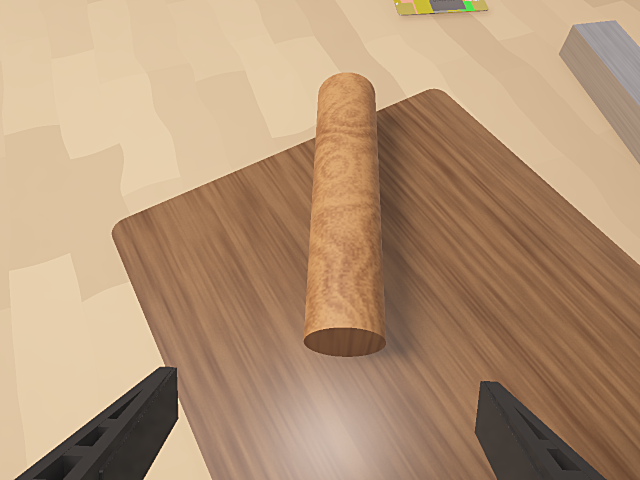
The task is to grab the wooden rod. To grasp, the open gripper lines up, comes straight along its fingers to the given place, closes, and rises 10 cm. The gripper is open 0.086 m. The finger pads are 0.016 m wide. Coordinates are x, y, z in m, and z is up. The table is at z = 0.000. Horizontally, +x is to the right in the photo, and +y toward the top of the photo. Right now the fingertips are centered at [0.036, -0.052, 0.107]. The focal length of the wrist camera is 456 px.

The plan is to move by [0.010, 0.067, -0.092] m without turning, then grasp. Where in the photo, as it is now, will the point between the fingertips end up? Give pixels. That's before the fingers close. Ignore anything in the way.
[343, 315]

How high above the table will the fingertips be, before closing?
0.014 m

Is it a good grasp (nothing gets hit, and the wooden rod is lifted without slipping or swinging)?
Yes
